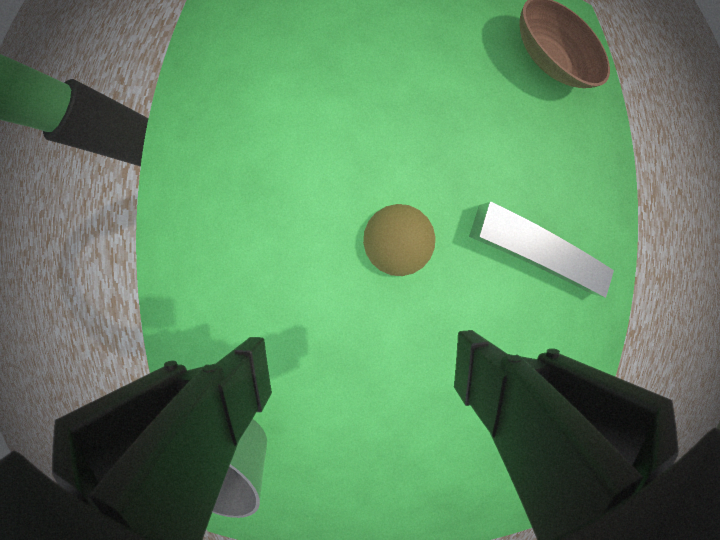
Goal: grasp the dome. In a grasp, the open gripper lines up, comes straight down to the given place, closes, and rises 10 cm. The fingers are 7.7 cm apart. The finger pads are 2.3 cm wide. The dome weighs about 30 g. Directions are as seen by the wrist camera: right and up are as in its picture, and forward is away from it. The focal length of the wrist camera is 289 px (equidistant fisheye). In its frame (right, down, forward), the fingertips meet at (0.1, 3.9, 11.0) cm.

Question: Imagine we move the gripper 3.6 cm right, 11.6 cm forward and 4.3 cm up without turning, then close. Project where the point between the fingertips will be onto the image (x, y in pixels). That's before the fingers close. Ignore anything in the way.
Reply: (407, 263)

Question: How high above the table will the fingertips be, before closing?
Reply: 0.4 cm

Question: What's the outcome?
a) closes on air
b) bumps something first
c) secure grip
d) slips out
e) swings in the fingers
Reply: c
